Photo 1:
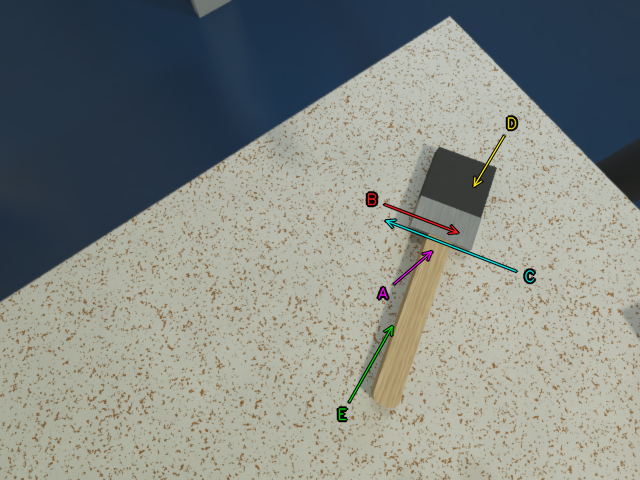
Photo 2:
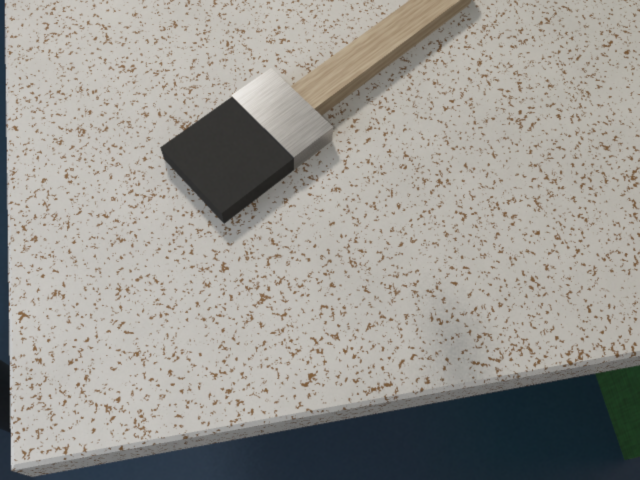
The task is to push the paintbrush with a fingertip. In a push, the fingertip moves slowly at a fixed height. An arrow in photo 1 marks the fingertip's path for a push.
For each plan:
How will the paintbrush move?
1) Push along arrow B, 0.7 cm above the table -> It slides, and turns clockwise by about 20° (seen from above).
